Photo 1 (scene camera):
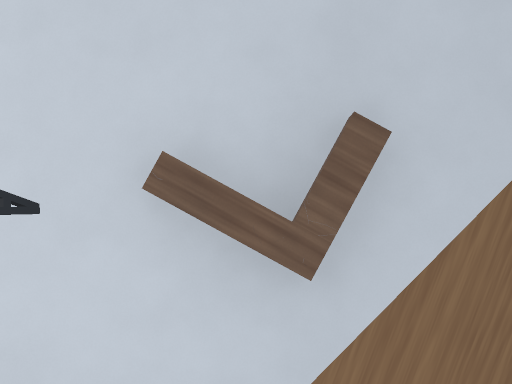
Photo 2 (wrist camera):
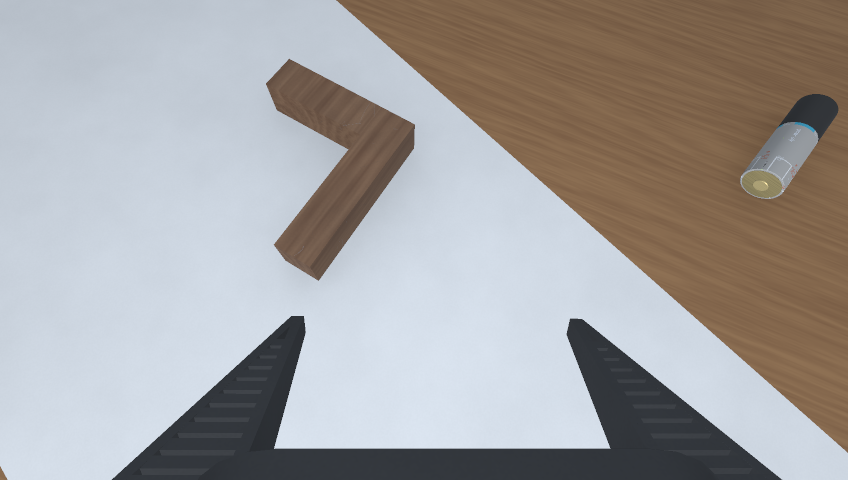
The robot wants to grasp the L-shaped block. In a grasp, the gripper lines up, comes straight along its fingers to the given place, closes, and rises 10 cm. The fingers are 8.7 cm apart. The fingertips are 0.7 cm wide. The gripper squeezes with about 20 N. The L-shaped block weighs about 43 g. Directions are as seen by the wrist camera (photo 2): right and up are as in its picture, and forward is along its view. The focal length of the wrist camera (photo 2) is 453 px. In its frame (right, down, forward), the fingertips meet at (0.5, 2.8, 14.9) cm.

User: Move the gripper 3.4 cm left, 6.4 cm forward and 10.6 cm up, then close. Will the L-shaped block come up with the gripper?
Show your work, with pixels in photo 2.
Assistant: Open fingertips: (268, 71) and (453, 76)
Their height above the table: 5.1 cm
Way in: clear.
Between the pads: nothing. They close 3.4 cm to the side of it.
Answer: No.
